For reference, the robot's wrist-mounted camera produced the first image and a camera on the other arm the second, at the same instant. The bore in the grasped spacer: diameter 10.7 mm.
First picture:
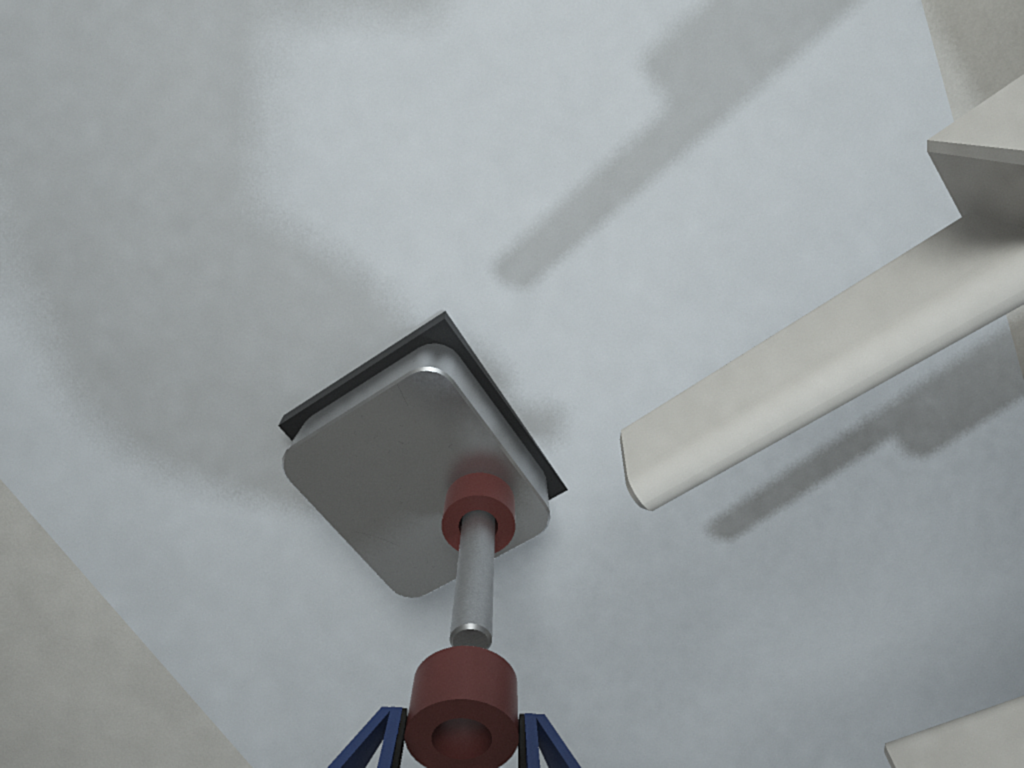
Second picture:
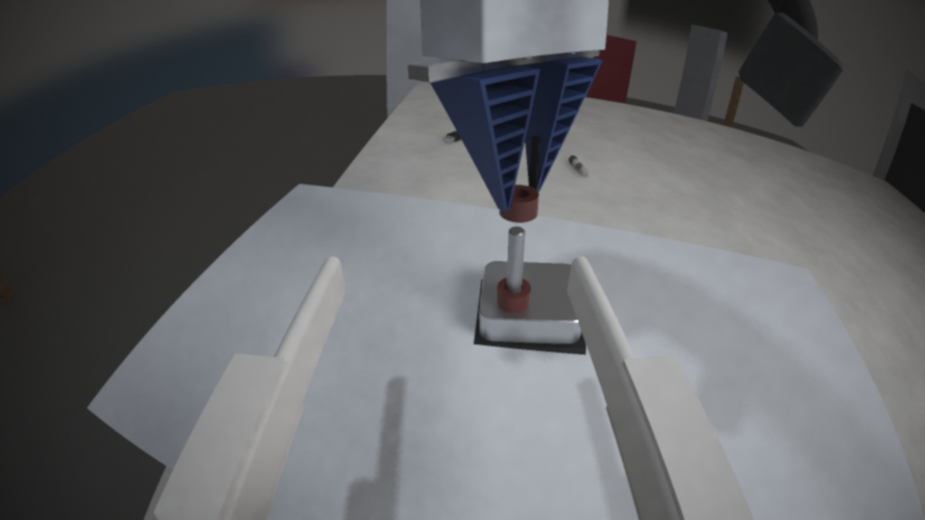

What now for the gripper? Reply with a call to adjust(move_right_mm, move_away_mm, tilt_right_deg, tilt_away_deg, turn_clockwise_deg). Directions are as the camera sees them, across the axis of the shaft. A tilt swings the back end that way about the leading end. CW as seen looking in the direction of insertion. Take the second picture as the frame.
adjust(-0.4, -0.3, 0, 0, 0)
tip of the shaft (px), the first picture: [470, 642]
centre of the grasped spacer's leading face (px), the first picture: [465, 682]
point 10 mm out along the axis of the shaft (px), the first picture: [467, 683]
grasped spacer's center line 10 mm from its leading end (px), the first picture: [462, 731]
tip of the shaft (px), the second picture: [516, 229]
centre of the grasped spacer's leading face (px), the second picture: [518, 213]
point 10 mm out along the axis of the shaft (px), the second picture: [517, 213]
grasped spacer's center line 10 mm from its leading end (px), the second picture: [519, 195]
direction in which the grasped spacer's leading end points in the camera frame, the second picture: [0.04, 0.81, 0.59]
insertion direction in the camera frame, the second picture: [0.04, 0.81, 0.59]
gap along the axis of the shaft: 10.0 mm
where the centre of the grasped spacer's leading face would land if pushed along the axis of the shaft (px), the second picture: [517, 229]
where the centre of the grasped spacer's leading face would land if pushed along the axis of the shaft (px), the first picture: [468, 641]
